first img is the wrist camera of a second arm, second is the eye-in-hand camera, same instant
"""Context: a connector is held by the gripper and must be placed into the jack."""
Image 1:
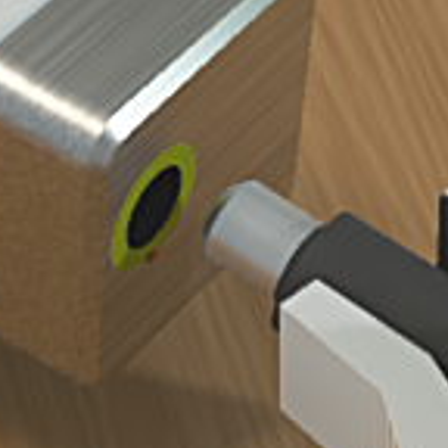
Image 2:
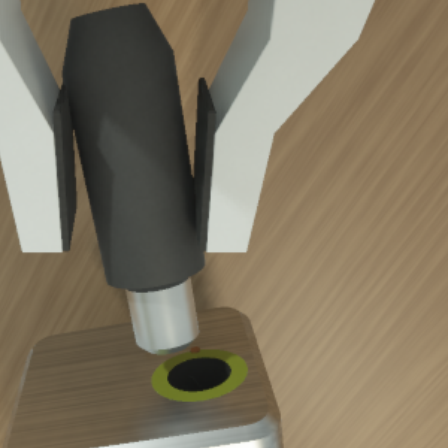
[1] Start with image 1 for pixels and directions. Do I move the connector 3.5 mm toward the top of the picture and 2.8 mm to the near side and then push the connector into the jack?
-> Not yet. That move goes the wrong way. Tilt the connector's back end 4 degrees toward the top of the picture and 5 degrees to the near side, pivoting on its tip. Shift the connector 3.5 mm toward the bottom of the picture and 2.8 mm to the near side. Then guide it straight in.
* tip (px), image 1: [220, 212]
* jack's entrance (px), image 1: [153, 207]
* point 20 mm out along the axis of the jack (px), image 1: [285, 280]
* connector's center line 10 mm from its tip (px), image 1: [285, 254]
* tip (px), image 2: [169, 345]
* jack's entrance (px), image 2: [199, 374]
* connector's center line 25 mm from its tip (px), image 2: [143, 207]
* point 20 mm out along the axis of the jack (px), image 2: [183, 275]
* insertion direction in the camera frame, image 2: [0.18, 0.84, 0.51]
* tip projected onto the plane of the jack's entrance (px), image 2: [175, 377]
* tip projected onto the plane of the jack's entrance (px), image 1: [175, 187]
